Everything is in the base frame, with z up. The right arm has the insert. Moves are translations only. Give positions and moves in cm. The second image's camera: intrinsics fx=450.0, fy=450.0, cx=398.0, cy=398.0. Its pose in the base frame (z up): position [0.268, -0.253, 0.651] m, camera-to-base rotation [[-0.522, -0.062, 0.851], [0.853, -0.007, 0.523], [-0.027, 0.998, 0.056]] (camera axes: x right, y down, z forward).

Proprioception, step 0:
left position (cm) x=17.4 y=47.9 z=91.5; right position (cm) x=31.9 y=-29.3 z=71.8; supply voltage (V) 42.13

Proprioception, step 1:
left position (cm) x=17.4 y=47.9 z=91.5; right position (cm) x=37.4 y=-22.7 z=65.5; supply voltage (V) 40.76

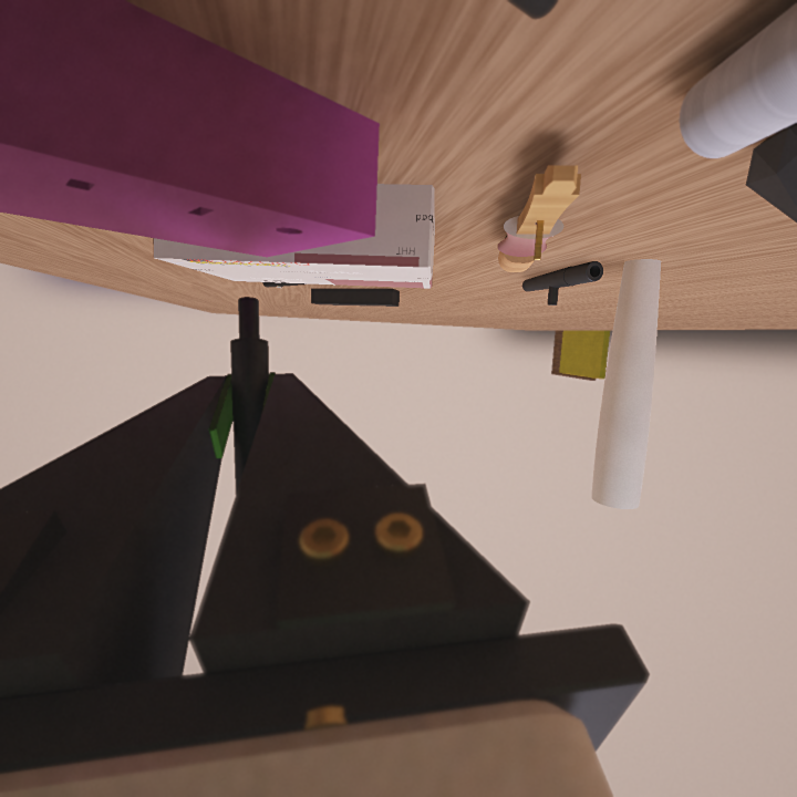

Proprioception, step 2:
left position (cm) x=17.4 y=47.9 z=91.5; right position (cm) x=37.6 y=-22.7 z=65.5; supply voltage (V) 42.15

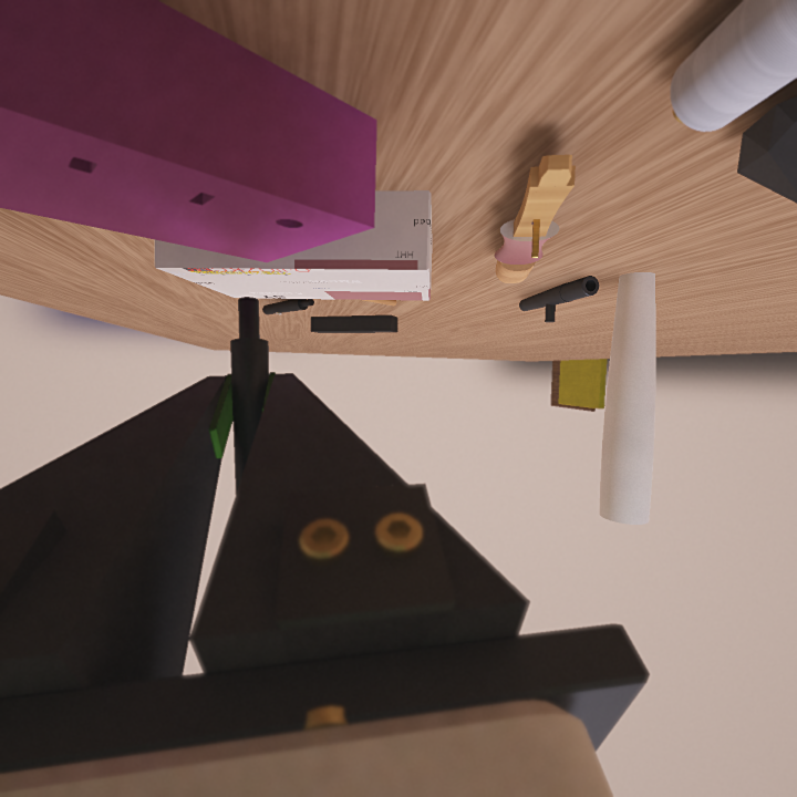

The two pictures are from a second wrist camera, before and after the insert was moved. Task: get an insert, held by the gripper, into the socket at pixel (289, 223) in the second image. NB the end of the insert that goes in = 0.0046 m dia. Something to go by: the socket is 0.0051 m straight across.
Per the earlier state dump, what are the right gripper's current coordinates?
x=37.6 y=-22.7 z=65.5

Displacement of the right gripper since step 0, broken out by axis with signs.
x=5.7 y=6.6 z=-6.3

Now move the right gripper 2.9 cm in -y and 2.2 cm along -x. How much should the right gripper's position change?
x=-2.2 y=-2.9 z=0.0

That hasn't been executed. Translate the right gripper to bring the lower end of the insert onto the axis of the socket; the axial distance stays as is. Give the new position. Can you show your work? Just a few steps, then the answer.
Now at x=37.6 y=-22.7 z=65.5
Move by x=-2.1 y=0.3 z=0.0
x: 37.6 - 2.1 = 35.5
y: -22.7 + 0.3 = -22.4
z: 65.5 + 0.0 = 65.5
So: x=35.5 y=-22.4 z=65.5
